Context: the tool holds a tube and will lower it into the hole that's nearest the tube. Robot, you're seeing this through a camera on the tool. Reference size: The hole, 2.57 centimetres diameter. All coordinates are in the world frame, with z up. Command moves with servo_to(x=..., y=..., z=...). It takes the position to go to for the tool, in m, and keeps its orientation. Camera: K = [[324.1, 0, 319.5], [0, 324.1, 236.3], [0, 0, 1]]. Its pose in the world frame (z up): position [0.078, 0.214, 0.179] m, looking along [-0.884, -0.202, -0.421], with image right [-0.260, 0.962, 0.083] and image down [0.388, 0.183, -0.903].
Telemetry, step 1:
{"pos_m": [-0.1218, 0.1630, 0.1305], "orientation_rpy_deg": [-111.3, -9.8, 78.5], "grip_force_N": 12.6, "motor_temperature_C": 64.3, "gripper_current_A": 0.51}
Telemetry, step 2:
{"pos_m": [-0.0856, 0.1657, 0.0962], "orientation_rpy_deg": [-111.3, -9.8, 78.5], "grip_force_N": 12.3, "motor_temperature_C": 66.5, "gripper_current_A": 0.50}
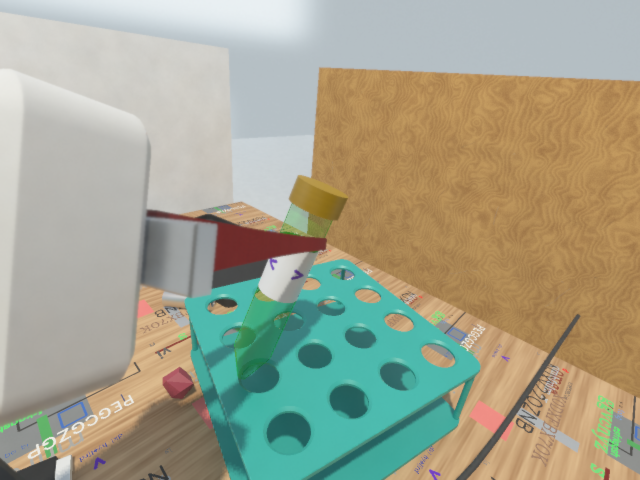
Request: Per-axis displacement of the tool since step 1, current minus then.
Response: [0.0362, 0.0027, -0.0343]
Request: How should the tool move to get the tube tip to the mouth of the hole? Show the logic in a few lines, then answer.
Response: Now at [-0.0856, 0.1657, 0.0962]
Move by [-0.0070, 0.0102, -0.0027]
x: -0.0856 - 0.0070 = -0.0926
y: 0.1657 + 0.0102 = 0.1759
z: 0.0962 - 0.0027 = 0.0935
Final answer: servo_to(x=-0.0926, y=0.1759, z=0.0935)
